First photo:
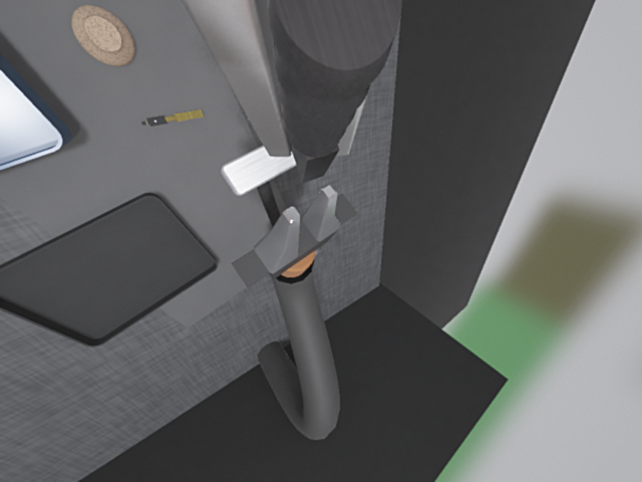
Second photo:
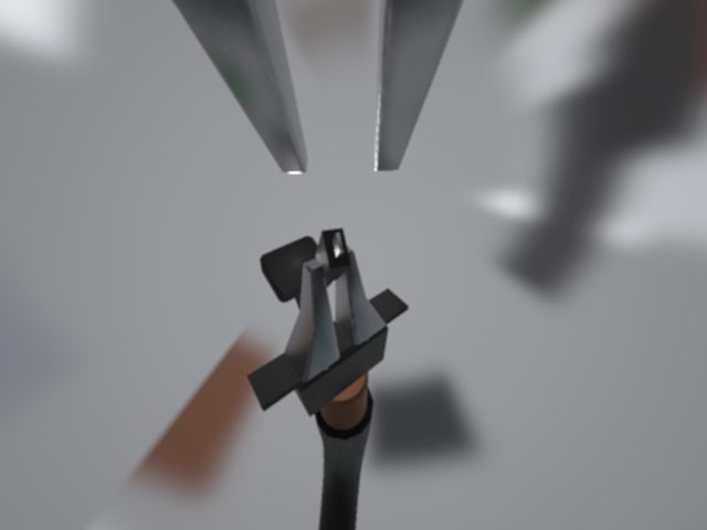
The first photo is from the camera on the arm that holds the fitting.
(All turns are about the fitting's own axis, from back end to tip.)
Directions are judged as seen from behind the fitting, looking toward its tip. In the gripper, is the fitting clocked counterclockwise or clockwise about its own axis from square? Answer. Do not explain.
counterclockwise
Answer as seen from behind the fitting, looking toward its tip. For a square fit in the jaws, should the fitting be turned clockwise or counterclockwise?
clockwise
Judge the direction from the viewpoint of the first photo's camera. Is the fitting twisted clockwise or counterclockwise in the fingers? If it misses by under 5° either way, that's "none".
counterclockwise
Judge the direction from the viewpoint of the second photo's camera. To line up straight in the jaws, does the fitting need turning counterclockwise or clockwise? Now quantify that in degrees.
counterclockwise, 18.1°
